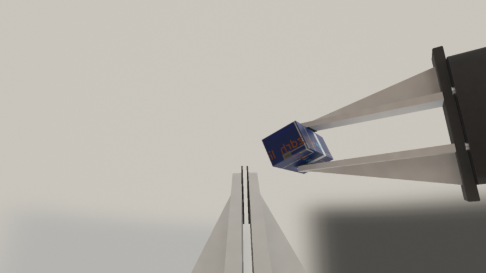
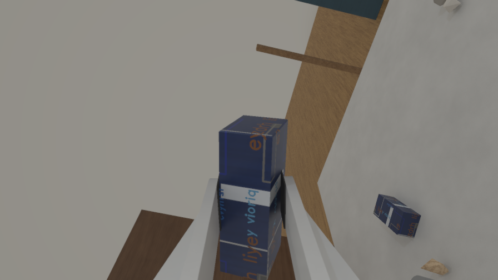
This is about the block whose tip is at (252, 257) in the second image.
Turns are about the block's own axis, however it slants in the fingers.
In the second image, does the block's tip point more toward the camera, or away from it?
Away

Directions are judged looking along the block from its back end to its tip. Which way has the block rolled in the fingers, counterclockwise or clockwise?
Clockwise

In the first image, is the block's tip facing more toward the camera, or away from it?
Toward

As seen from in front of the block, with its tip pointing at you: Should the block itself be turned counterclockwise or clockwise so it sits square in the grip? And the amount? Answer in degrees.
Clockwise, 18°
